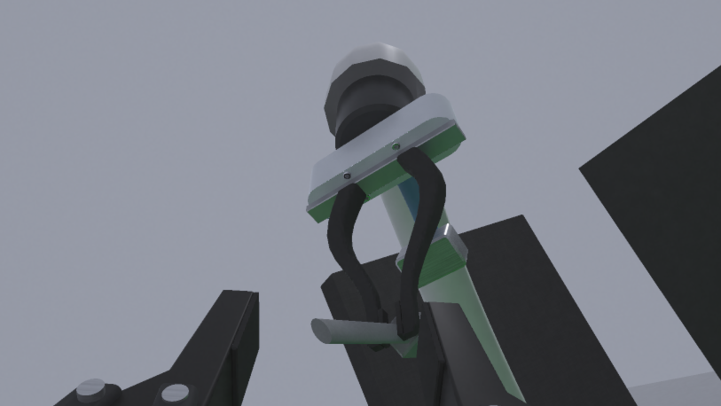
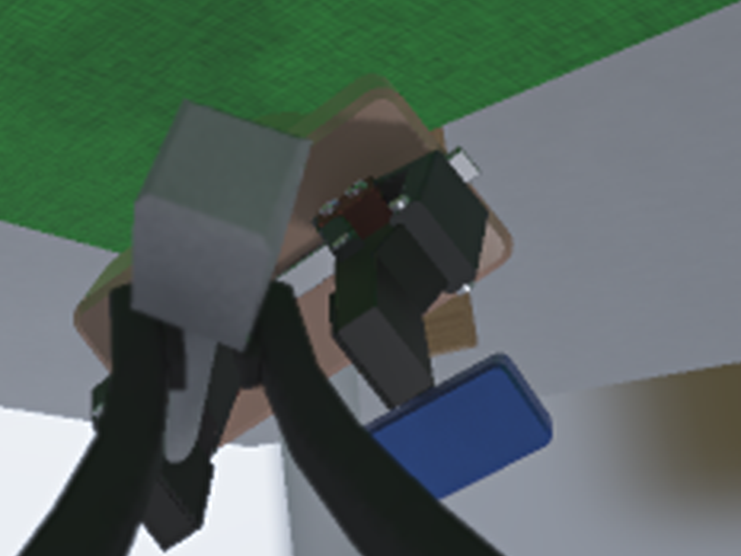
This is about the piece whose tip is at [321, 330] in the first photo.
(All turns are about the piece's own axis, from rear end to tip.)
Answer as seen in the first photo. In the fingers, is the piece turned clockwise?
no

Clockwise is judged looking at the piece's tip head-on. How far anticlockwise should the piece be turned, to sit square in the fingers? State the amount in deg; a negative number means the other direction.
-25.0

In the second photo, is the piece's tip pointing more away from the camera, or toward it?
away

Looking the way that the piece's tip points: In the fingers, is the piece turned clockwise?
yes
